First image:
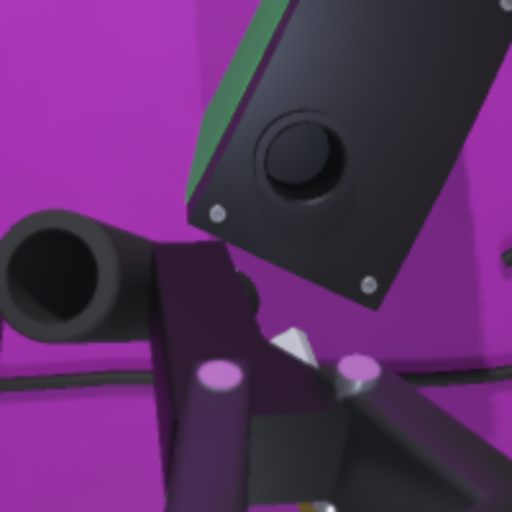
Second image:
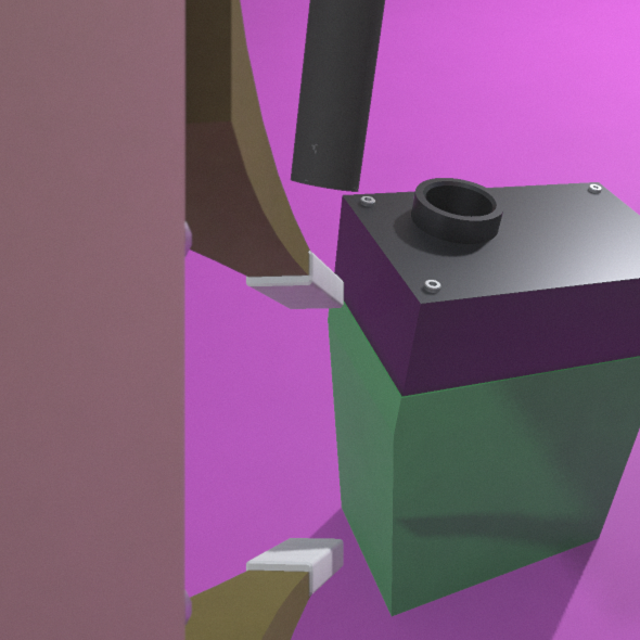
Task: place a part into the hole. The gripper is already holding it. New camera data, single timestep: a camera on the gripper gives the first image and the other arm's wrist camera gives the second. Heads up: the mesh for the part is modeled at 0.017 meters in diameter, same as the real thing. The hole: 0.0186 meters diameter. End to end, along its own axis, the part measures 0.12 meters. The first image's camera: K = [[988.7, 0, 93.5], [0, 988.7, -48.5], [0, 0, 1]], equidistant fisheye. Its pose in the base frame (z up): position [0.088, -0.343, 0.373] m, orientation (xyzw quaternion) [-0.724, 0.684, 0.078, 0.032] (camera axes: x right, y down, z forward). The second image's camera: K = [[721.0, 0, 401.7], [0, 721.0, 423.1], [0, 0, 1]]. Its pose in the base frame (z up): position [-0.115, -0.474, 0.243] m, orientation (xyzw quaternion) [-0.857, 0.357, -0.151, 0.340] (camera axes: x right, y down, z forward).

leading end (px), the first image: [224, 302]
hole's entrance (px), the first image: [306, 163]
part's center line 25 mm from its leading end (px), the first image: [203, 299]
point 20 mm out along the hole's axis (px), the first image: [317, 176]
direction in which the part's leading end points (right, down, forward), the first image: [0.30, 0.36, 0.88]
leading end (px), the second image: [324, 185]
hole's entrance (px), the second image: [460, 198]
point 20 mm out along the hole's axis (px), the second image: [476, 124]
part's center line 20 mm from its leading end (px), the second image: [335, 98]
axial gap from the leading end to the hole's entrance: 4.2 mm
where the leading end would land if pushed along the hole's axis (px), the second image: [323, 201]
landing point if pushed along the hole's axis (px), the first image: [223, 297]
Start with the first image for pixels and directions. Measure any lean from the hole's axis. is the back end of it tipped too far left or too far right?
left
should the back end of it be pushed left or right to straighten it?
right
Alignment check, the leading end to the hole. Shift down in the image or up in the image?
up
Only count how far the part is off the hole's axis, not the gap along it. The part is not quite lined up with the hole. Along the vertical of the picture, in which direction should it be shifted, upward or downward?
Upward
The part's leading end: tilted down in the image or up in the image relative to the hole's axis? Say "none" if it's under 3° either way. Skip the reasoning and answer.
down
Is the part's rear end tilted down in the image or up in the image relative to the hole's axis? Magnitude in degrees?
17.3° up
